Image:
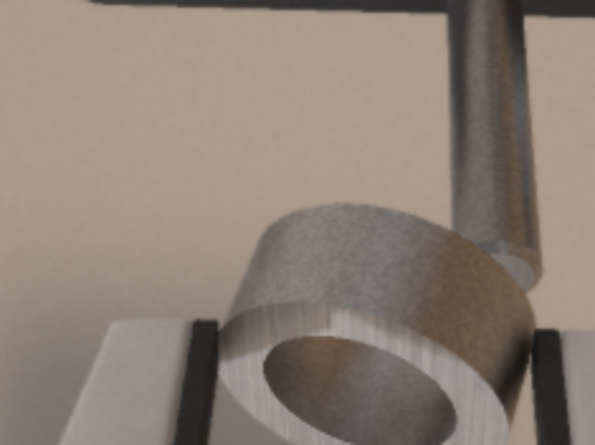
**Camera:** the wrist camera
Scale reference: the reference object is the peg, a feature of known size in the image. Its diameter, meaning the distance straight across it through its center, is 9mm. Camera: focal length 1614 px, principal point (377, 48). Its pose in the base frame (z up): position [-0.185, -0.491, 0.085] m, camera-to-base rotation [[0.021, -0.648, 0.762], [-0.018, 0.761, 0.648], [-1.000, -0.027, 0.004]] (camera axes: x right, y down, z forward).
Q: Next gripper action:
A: Tilt the held spacer's back end 15.8° right and 6.3° closer to the camera, pivoting on its leading end. Move the held spacer 10 mm right and 14 mm farther from the camera. Then slide it straight on.
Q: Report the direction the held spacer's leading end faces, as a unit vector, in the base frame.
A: [0.96, -0.12, -0.27]
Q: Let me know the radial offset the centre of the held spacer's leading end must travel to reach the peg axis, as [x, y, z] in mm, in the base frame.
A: [0.0, 13.2, -10.3]
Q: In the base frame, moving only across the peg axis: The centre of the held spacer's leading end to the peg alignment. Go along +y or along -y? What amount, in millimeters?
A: +y, 13 mm
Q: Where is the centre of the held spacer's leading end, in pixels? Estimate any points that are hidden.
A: (393, 296)
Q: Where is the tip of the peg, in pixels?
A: (497, 278)
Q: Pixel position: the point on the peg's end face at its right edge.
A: (533, 278)
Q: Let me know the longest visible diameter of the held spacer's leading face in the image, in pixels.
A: 293 px
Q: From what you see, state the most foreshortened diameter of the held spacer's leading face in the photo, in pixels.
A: 159 px
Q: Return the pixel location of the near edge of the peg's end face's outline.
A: (497, 253)
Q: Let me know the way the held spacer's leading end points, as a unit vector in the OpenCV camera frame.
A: [0.29, -0.70, 0.65]
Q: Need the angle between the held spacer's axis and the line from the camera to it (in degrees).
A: 57.5°
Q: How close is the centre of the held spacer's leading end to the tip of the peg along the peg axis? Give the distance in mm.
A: 14 mm
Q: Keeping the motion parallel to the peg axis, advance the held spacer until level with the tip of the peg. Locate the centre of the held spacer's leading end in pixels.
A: (395, 180)
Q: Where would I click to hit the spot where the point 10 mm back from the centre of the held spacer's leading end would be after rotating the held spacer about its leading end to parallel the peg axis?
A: (392, 389)
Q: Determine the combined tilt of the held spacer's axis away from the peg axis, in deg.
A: 17.0°
